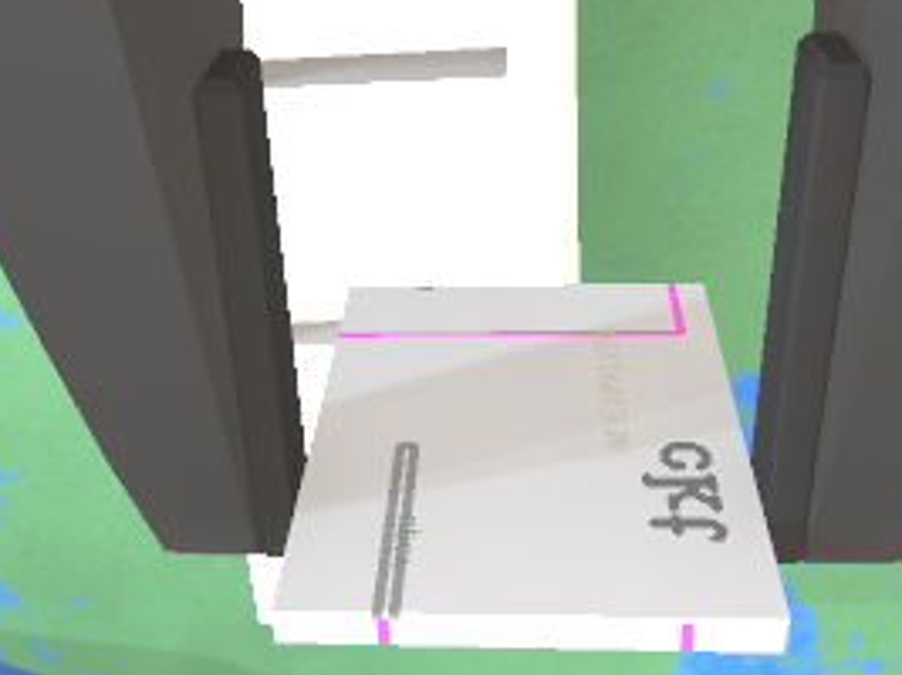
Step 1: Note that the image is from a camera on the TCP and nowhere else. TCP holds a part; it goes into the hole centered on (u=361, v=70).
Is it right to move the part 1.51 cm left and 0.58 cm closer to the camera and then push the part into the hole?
Yes. It's already straight, so go ahead.
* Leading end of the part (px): [523, 296]
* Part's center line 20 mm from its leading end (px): [524, 476]
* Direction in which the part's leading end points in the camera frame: [0.08, -0.51, 0.85]
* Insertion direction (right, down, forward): [0.09, -0.48, 0.87]
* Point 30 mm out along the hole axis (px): [305, 214]
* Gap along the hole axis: 2.47 cm
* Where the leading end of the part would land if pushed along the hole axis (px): [524, 164]
